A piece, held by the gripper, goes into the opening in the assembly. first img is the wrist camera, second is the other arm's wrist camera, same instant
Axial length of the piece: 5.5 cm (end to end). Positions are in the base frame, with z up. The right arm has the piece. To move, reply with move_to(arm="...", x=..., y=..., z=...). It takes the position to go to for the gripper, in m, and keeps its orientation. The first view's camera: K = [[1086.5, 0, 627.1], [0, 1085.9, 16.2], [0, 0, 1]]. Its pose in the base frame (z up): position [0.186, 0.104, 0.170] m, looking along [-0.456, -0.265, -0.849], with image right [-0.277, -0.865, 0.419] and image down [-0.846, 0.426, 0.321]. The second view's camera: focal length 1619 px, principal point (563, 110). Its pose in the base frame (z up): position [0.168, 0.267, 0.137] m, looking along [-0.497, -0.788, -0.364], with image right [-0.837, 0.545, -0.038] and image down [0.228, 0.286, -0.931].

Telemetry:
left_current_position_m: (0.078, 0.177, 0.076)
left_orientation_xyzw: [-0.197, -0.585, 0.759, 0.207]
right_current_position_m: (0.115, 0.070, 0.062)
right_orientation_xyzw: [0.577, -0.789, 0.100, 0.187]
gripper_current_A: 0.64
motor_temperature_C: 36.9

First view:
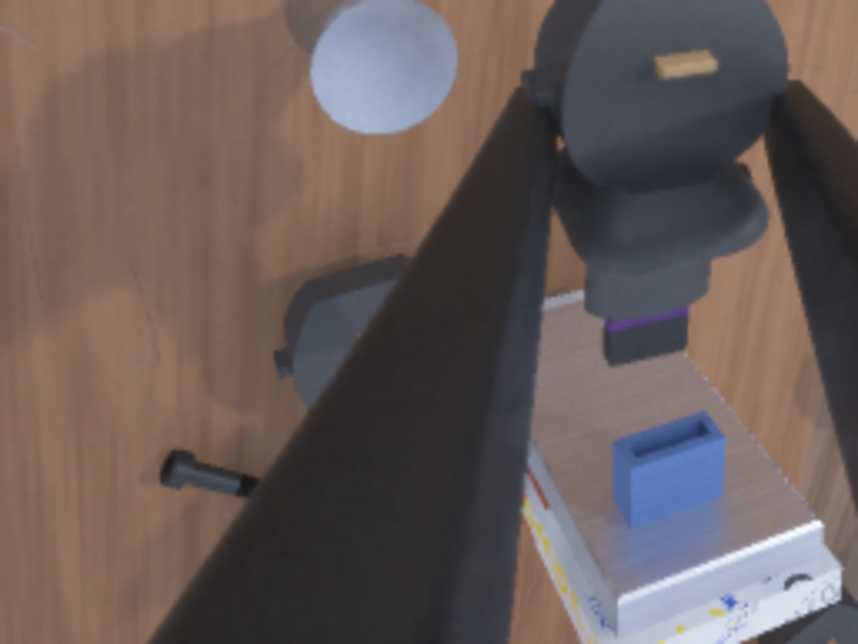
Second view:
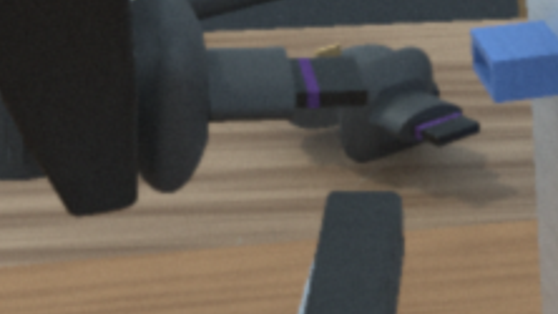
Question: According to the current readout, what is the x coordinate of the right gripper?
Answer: 0.115 m

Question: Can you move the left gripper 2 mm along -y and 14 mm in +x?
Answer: move_to(arm="left", x=0.092, y=0.175, z=0.076)
